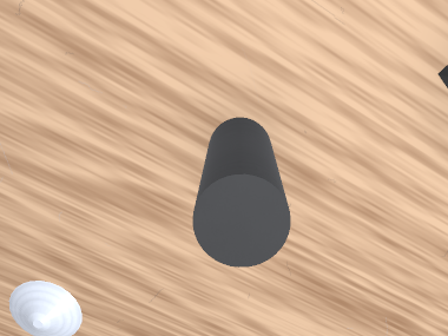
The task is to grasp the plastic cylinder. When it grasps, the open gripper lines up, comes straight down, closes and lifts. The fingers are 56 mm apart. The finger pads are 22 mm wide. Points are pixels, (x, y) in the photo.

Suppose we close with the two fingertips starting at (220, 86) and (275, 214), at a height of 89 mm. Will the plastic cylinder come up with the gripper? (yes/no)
no
